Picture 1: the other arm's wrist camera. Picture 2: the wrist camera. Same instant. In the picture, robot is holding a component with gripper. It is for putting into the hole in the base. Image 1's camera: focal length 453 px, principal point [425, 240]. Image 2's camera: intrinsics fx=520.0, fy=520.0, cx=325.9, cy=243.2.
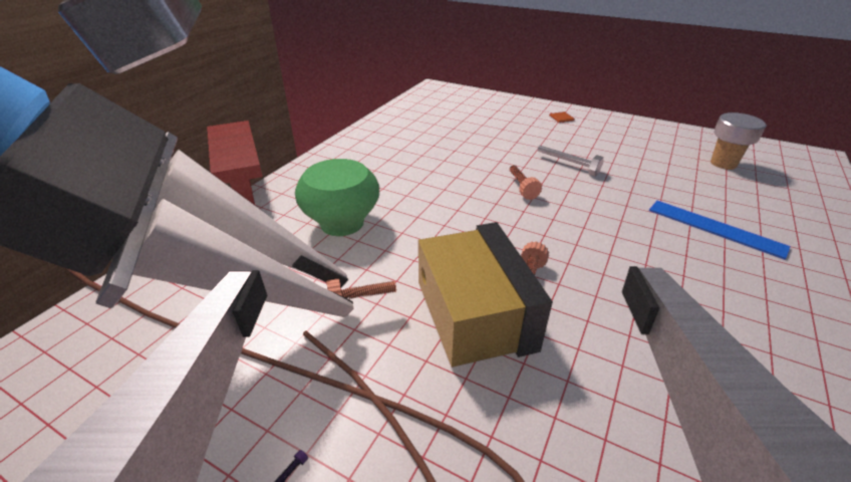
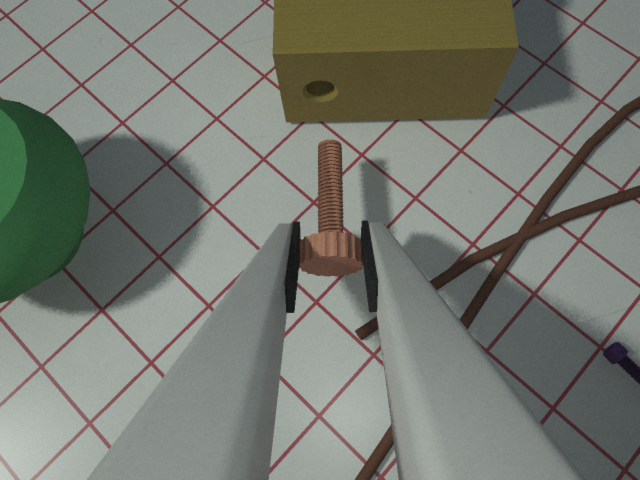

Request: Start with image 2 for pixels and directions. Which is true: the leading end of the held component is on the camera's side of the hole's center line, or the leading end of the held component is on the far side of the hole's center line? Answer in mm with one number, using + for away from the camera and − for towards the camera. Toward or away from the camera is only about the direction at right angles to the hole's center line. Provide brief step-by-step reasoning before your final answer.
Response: Image 2: leading end at [329, 145], hole at [320, 91]
Image 1: leading end at [395, 286], hole at [423, 275]
Let g be the gap along the axis, d the offset away from image 2's camera, and s the offset to the right in image 2
s ≈ 3.0 mm
In image 2 it looks 16.8 mm out along the axis: 0.82 g + 0.57 d - 0.01 s = 16.8
In image 1 it looks 3.4 mm across the axis (down is positive): 0.71 d + 0.7 s = 3.4
Solving: g = 19.3 mm, d = 1.8 mm
So: 1.8

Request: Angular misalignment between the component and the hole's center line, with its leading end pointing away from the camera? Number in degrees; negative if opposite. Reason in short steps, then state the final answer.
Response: Leading end at [329, 145]
30 mm back along its center line: [330, 230]
If it were straight, that would be at [330, 232]
The difference has a component of 1.6 px towards the camera
At about 1.12 px/mm, that's 1.6 / 1.12 = 1.4 mm
Its rear end leans asin(1.4 / 30) = 3° that way, so its leading end points away from the camera
So: 3
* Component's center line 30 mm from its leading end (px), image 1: [347, 293]
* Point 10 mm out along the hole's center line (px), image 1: [408, 278]
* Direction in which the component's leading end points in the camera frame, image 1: [0.96, -0.13, 0.24]
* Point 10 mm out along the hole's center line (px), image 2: [320, 117]
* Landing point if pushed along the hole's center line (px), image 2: [329, 94]
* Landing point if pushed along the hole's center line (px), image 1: [424, 280]

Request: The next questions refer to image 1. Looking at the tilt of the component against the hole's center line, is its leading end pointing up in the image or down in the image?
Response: Down

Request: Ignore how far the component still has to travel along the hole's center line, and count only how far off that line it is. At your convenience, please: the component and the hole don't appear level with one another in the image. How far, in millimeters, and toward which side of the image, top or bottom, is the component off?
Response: Toward the bottom, 3.4 mm

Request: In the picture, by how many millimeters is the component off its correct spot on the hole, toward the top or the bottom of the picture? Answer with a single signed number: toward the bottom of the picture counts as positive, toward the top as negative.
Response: +3.4 mm
